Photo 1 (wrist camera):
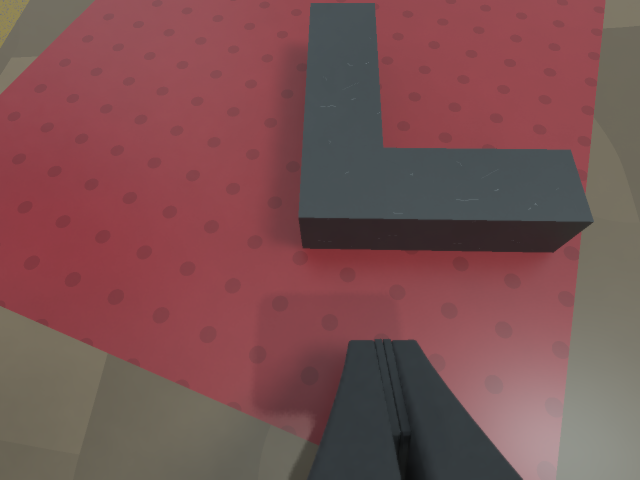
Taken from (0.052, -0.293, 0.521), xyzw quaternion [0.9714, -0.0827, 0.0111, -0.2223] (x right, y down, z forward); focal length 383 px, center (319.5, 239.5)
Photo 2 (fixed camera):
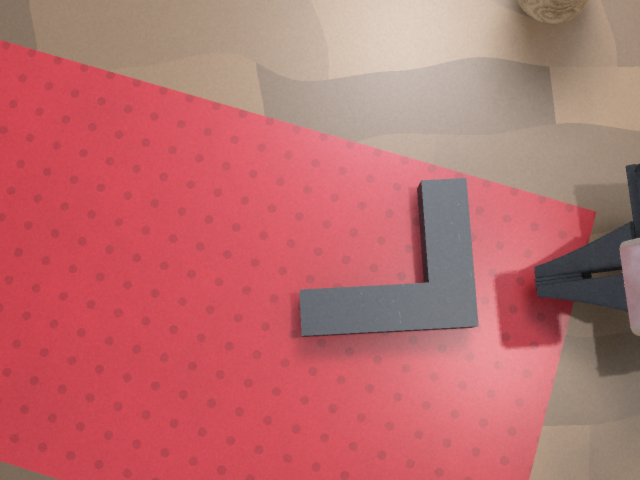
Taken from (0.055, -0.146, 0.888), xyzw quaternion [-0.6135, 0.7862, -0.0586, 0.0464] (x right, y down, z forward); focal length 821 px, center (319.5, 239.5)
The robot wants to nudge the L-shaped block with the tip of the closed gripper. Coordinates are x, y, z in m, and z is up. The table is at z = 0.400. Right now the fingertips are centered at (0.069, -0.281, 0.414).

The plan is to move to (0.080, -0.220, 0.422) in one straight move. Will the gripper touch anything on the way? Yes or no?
Yes
